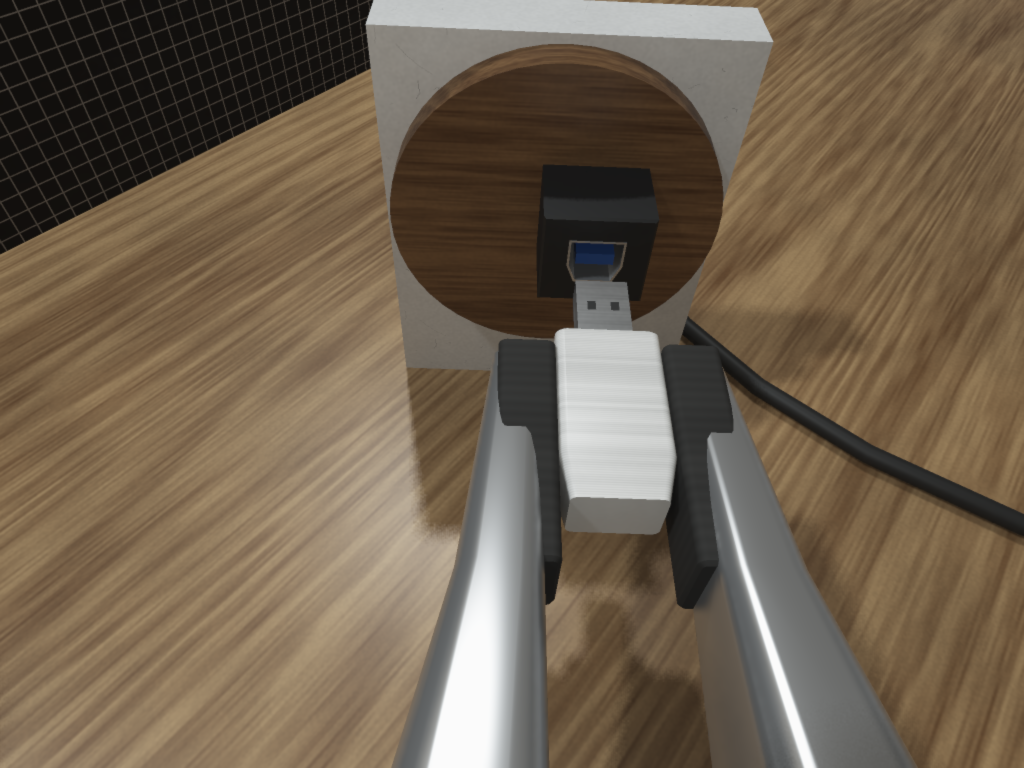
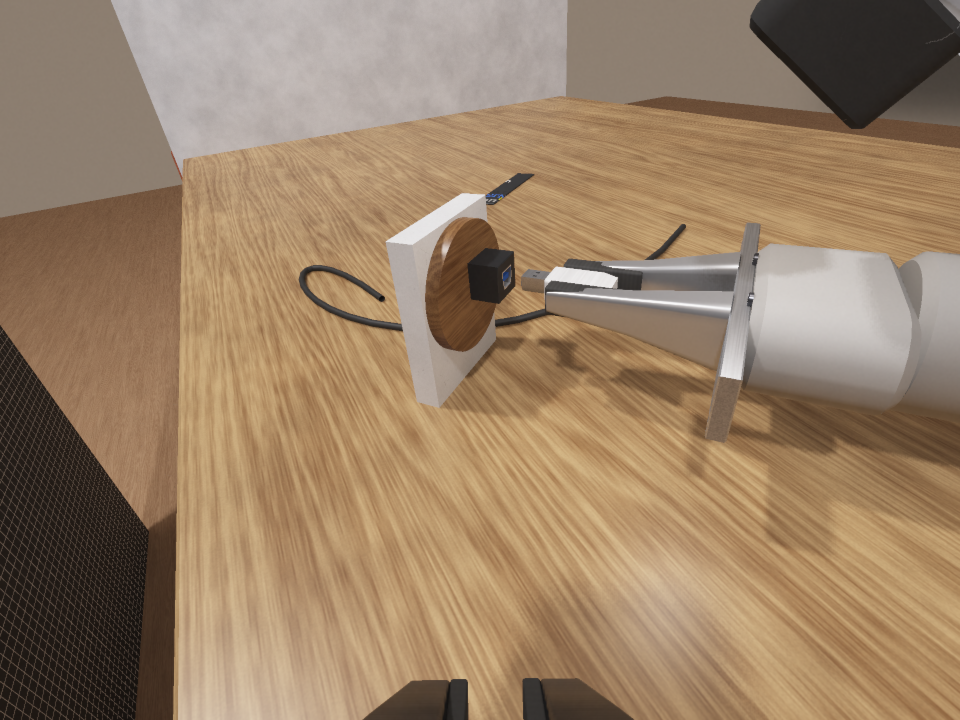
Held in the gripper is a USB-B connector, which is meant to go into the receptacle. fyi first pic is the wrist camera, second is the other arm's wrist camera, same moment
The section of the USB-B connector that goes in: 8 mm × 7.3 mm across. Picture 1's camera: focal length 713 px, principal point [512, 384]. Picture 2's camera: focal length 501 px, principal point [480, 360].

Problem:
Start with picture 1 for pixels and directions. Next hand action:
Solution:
It's lined up and straight, so slide it straight in.
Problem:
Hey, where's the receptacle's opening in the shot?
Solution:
[594, 262]
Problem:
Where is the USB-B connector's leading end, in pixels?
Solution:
[598, 297]
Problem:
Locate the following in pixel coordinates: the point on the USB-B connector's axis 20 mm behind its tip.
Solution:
[606, 394]
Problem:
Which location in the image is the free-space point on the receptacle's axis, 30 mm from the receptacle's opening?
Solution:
[607, 402]
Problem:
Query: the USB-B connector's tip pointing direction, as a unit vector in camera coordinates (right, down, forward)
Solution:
[0.02, -0.77, 0.64]
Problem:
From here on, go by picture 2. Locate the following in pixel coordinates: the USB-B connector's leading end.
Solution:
[524, 280]
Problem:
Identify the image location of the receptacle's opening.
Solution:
[507, 277]
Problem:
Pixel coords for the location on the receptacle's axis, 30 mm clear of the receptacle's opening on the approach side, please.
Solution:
[571, 286]
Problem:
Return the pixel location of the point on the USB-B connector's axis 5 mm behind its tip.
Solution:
[534, 281]
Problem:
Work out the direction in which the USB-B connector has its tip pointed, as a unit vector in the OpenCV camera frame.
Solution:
[-0.89, -0.20, 0.41]
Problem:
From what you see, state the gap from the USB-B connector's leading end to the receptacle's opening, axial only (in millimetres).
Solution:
8.3
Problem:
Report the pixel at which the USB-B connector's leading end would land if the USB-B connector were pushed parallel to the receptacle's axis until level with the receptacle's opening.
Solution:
[507, 277]
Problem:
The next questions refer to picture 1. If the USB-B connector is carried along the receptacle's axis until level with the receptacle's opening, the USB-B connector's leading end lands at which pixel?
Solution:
[595, 263]
